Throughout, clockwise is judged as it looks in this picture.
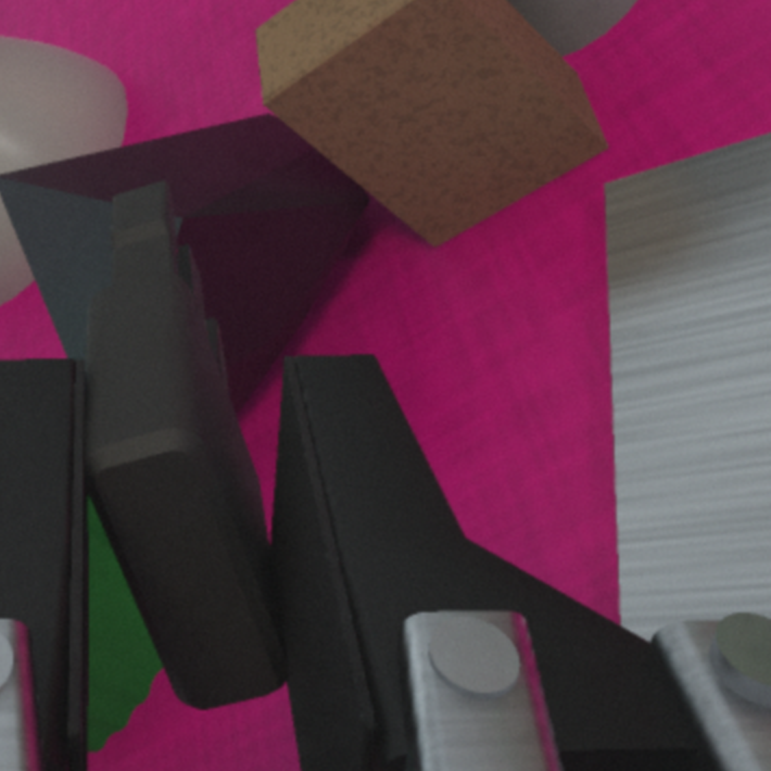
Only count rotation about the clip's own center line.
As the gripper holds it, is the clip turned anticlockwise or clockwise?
anticlockwise

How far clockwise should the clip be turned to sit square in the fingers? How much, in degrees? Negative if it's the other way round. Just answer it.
18
